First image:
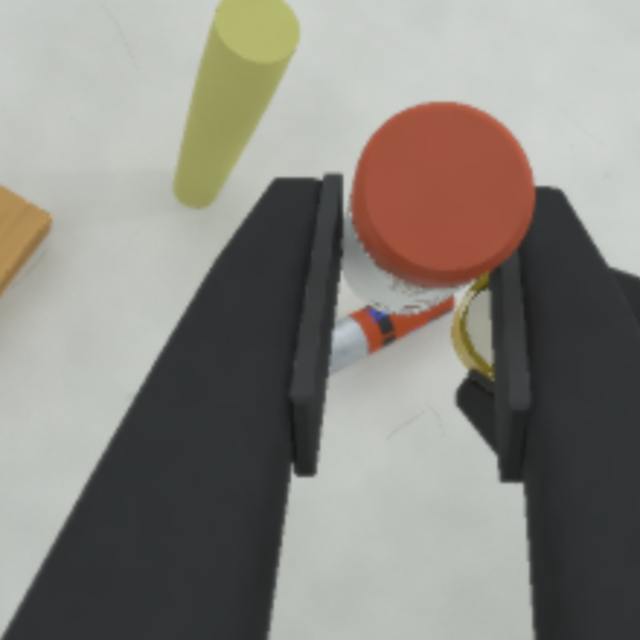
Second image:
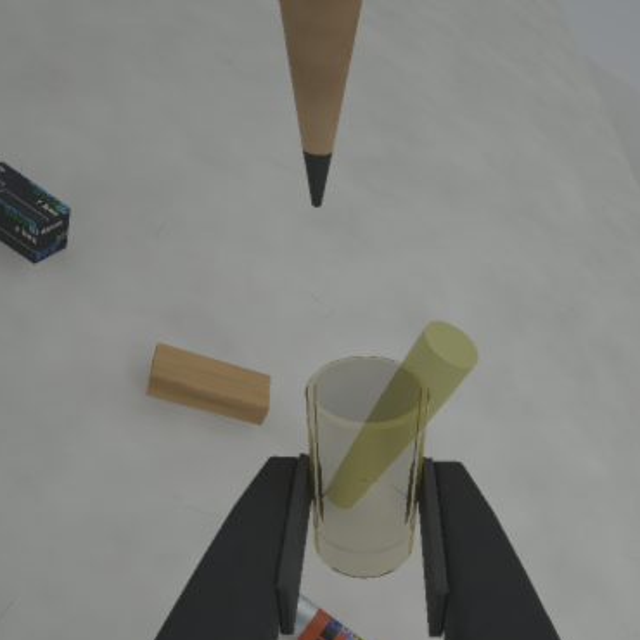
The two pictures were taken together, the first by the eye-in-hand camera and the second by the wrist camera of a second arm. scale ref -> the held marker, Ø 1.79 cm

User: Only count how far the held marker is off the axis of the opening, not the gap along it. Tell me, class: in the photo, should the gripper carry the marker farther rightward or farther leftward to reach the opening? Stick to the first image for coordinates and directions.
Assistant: It should carry it farther rightward.

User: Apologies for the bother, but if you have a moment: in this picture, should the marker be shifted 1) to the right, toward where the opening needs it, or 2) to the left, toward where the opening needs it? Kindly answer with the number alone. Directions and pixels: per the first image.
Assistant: 1

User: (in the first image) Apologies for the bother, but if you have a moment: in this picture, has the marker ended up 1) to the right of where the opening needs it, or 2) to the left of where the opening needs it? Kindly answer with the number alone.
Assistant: 2

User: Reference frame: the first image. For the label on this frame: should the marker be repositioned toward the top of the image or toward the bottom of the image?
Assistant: Bottom

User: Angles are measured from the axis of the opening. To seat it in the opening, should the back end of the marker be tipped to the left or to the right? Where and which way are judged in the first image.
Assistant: left
